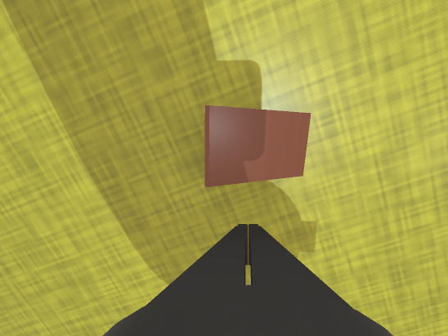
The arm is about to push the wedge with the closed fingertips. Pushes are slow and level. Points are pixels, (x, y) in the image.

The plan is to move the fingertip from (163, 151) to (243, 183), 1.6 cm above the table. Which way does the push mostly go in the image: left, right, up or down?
right

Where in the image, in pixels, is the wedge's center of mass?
(247, 144)

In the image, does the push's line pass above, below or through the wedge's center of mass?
Below it

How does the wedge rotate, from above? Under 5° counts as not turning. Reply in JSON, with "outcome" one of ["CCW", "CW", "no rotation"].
{"outcome": "CCW"}
